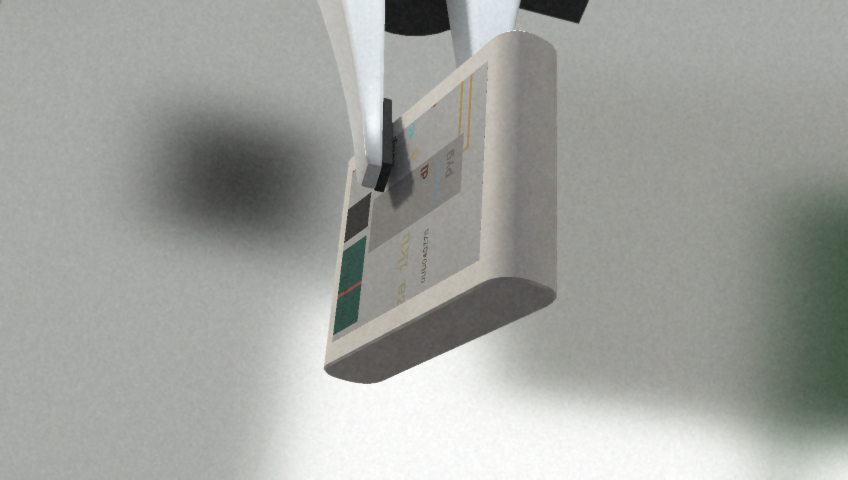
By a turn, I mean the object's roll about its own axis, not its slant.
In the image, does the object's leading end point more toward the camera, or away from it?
toward
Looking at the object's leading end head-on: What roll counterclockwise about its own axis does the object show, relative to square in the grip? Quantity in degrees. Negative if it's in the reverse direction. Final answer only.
-18
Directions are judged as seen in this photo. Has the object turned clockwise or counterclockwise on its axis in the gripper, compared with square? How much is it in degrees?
clockwise, 18 degrees
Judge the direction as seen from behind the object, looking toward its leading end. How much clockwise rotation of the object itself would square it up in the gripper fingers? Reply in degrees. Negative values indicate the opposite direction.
18
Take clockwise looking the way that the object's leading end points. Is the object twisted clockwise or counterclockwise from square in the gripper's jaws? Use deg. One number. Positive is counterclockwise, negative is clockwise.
18
